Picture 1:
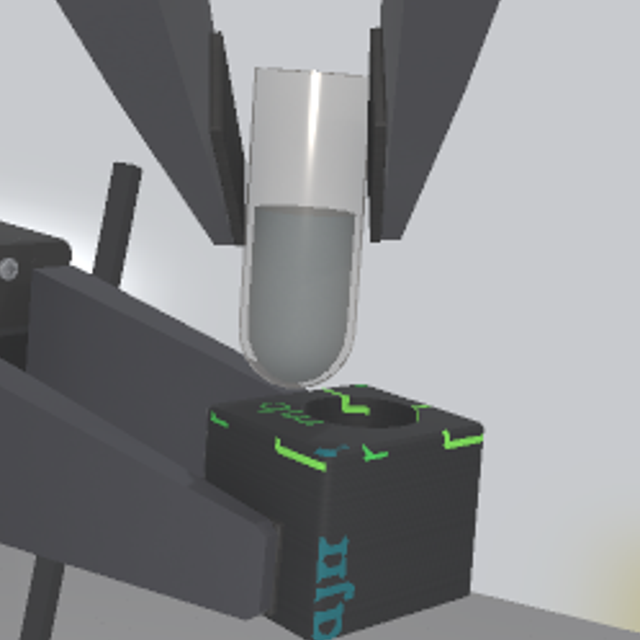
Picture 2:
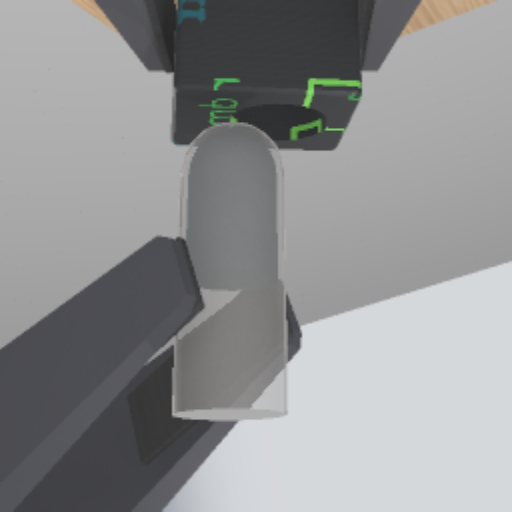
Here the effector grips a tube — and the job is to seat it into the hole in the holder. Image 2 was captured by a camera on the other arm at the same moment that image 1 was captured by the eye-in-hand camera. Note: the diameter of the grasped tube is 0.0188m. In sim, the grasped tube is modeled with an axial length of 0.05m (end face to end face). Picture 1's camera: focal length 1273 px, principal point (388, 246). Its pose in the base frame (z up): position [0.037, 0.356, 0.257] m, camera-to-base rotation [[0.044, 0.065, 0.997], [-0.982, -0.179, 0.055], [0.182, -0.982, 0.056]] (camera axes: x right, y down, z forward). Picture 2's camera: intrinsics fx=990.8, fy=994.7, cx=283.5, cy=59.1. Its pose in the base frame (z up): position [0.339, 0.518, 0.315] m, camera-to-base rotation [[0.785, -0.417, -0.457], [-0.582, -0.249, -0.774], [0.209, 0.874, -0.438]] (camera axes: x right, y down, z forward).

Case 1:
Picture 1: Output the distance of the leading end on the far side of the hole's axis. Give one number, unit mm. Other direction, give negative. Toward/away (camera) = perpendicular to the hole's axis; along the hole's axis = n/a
-1
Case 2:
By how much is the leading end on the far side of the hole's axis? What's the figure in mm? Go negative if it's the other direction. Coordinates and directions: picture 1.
-1
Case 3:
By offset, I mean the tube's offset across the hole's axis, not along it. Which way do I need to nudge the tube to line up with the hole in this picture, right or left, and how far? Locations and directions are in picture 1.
Right, 11 mm
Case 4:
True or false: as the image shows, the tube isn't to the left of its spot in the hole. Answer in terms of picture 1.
False
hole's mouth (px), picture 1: (361, 411)
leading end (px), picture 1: (293, 386)
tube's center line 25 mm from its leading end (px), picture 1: (303, 232)
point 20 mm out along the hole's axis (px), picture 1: (370, 290)
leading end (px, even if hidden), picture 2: (233, 126)
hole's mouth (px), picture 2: (278, 123)
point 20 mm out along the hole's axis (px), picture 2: (278, 224)
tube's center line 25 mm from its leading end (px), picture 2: (231, 260)
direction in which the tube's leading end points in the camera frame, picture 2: [-0.01, -0.91, 0.42]
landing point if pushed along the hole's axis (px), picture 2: (233, 107)
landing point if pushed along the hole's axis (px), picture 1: (291, 408)
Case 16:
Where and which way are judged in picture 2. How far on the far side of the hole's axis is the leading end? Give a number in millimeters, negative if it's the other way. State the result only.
-8
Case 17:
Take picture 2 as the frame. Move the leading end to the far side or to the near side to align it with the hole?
far side
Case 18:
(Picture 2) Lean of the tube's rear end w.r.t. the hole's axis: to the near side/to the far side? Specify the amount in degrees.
0 degrees
